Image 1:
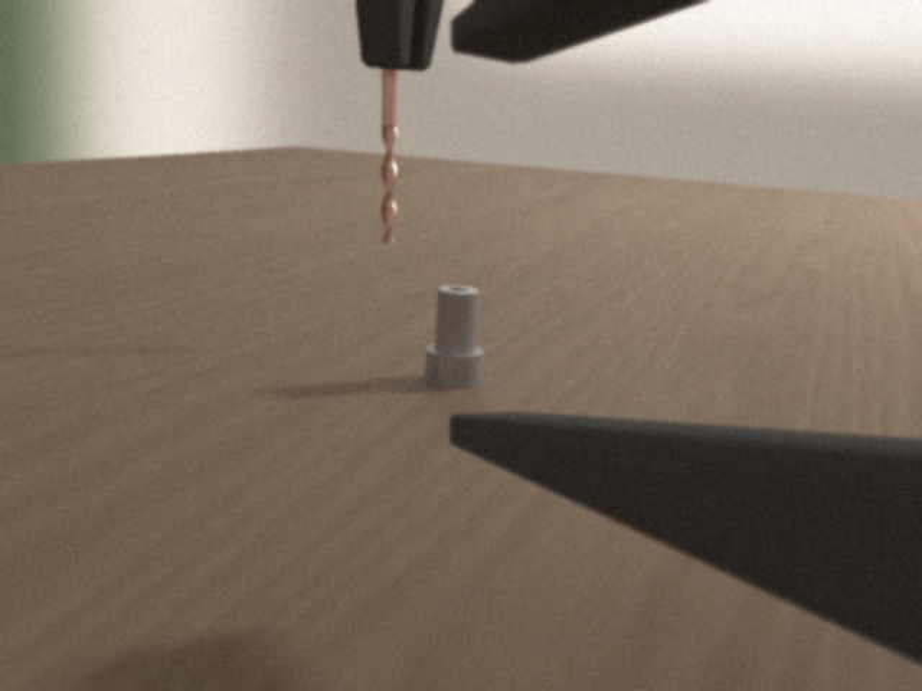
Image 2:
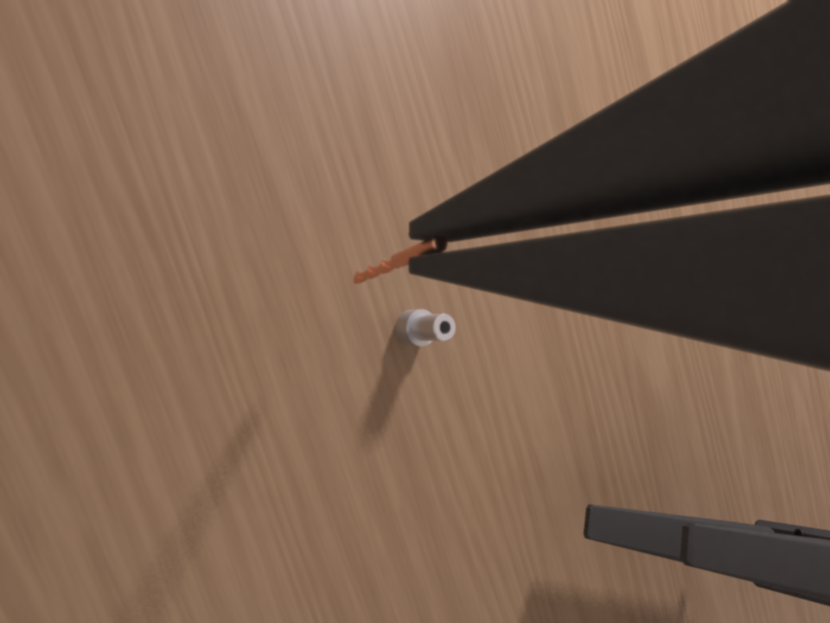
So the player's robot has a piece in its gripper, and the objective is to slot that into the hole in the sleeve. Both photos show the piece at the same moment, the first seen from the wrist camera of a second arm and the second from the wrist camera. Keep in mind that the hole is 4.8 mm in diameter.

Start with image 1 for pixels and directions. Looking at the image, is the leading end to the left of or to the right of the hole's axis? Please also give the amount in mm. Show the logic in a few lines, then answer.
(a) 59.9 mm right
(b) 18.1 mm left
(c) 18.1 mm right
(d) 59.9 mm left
Leading end at [388, 242], hole at [458, 289]
Gap along the axis ≈ 4.8 mm
Pushed straight in, it lands at [387, 260]
Its miss has a component of 72.4 px to the left
Scale that way ≈ 3.99 px/mm
Offset = 72.4 / 3.99 = 18.1 mm
Answer: b
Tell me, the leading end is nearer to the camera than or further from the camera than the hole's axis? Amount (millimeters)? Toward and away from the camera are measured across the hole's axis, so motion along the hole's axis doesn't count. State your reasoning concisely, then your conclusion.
Image 1: leading end at [388, 242], hole at [458, 289]
Image 2: leading end at [356, 277], hole at [445, 327]
Let g be the gap along the axis, d the offset away from image 1's camera, and s the offset to the right in image 1
s ≈ -18.1 mm
In image 1 it looks 11.2 mm out along the axis: 0.98 g + 0.18 d + 0.01 s = 11.2
In image 2 it looks -15.7 mm across the axis (down is positive): -0.75 d - 0.66 s = -15.7
Solving: g = 4.8 mm, d = 36.9 mm
Answer: 36.9 mm further
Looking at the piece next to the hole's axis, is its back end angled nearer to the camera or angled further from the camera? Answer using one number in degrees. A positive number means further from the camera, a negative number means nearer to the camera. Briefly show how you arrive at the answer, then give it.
If it were straight, the piece would be seen about 82° from end-on
It's seen about 89° from end-on
Its back end leans 89 - 82 = 7° further from the camera, so its leading end points nearer to the camera
Answer: 7
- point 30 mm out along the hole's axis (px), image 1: [466, 160]
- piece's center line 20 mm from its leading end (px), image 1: [388, 166]
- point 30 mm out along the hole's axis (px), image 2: [501, 327]
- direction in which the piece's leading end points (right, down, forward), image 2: [-0.45, 0.10, 0.89]
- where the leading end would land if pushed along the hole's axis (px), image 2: [349, 278]
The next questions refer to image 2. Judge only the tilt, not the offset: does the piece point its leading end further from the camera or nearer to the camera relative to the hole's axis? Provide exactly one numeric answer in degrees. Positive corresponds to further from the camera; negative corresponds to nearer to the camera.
6
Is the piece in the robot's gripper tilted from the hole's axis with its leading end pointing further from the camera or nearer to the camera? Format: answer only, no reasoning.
further
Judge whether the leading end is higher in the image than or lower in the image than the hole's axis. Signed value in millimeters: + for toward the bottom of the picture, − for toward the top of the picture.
-18.4
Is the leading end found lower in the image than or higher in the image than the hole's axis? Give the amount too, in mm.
18.4 mm higher
